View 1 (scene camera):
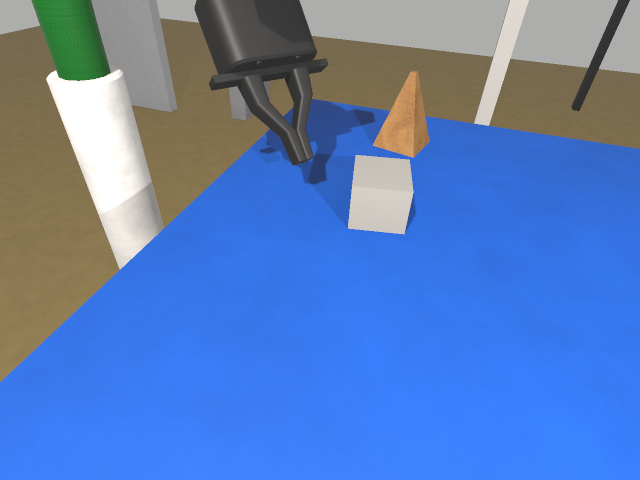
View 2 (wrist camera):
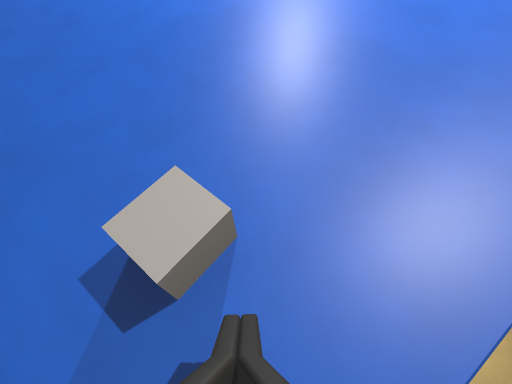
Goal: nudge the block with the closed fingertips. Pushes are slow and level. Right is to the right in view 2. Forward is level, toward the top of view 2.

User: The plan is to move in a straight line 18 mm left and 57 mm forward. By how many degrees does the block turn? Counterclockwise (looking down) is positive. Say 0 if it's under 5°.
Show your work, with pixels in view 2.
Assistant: The push goes from (241, 329) to (210, 213).
In view 2, it goes mostly up.
The center of mass is at (176, 232). Projected to the push's height, it's at (169, 221).
The push's line passes right of the center of mass.
Pushing up, right of the center of mass, turns it counterclockwise.
Answer: 27

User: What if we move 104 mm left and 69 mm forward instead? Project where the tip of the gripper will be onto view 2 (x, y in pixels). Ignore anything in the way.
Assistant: (60, 196)

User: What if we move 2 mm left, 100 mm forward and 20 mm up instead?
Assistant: (238, 125)
